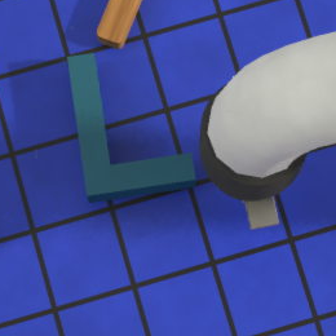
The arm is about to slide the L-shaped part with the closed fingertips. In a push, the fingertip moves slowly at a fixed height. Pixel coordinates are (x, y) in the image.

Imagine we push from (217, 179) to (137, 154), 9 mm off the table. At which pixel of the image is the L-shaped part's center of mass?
(113, 145)

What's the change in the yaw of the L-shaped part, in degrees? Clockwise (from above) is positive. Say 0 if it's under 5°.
0
